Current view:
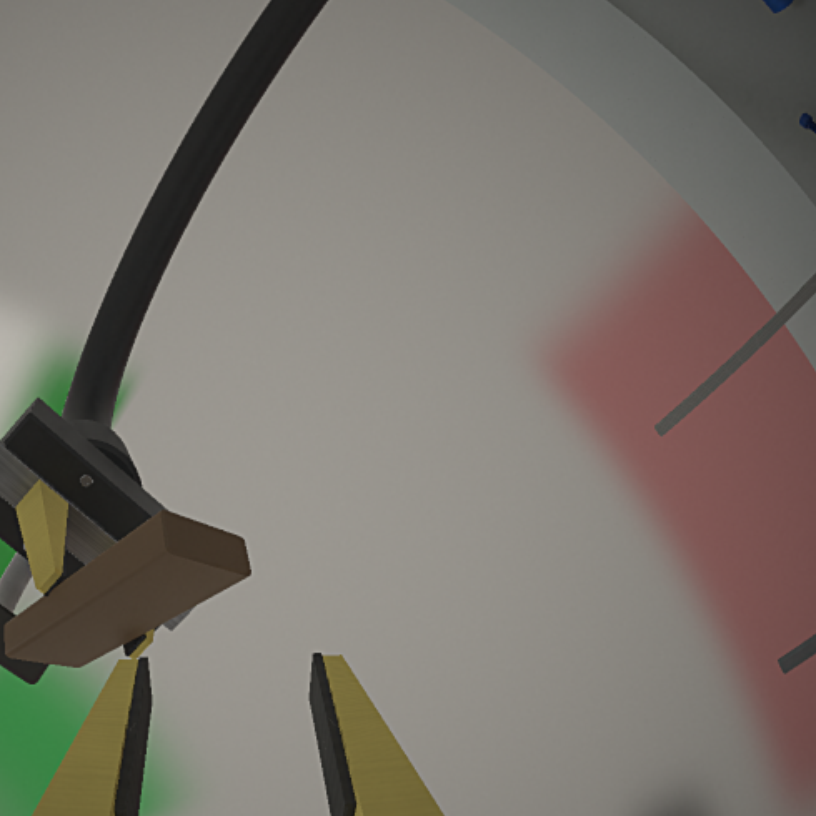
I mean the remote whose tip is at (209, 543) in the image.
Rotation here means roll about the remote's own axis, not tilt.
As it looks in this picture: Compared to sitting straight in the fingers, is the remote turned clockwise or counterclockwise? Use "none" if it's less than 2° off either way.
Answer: counterclockwise
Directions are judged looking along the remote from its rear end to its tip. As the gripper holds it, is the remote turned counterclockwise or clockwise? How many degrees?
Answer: 27° clockwise
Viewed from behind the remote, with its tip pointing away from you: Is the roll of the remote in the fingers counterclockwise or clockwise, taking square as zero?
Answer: clockwise
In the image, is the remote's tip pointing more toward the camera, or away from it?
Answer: toward
